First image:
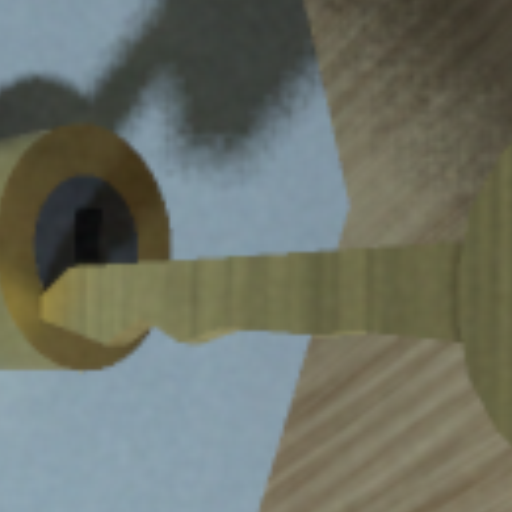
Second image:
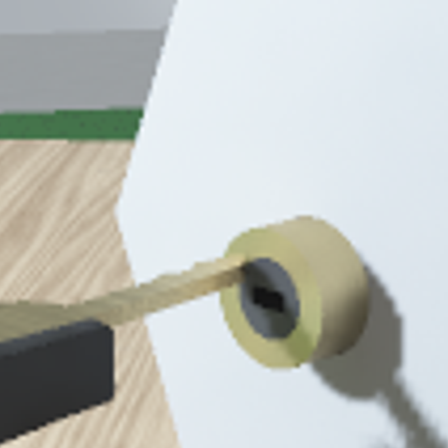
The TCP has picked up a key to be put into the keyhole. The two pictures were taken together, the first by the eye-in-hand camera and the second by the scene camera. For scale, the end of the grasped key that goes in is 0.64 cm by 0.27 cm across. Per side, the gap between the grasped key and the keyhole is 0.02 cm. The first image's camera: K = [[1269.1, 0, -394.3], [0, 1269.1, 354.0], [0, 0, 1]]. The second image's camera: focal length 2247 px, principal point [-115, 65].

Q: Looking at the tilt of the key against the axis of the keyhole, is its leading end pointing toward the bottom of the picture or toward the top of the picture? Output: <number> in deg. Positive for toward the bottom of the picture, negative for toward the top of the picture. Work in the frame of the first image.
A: 0
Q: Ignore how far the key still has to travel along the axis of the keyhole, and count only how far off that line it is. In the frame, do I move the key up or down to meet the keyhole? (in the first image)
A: up
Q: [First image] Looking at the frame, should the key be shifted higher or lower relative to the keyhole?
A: Higher
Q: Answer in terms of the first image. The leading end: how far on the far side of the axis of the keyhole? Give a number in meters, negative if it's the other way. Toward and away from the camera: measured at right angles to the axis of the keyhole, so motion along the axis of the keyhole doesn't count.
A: -0.0046
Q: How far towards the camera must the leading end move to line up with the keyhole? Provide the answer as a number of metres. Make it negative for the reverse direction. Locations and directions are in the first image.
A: -0.0046
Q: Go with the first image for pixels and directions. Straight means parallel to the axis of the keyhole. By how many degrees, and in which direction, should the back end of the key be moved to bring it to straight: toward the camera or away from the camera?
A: 3°, toward the camera
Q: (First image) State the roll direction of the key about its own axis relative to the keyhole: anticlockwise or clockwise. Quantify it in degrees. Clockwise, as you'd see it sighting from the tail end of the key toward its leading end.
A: anticlockwise, 2 degrees
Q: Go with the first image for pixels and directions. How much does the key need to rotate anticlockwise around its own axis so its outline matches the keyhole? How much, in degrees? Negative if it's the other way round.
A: -2
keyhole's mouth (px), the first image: [87, 247]
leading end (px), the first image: [52, 308]
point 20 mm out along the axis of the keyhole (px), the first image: [309, 228]
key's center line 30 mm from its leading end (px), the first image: [435, 296]
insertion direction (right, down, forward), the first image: [-0.46, -0.01, 0.89]
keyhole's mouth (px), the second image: [268, 299]
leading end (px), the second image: [241, 265]
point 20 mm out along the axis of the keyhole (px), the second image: [167, 326]
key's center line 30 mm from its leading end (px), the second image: [87, 316]
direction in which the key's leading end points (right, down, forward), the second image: [0.81, -0.19, 0.56]
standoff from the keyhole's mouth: 0.0002 m
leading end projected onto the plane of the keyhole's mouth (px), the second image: [242, 264]
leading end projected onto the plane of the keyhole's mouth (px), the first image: [50, 308]
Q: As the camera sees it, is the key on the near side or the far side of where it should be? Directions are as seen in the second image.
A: the far side
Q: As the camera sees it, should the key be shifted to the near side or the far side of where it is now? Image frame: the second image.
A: the near side
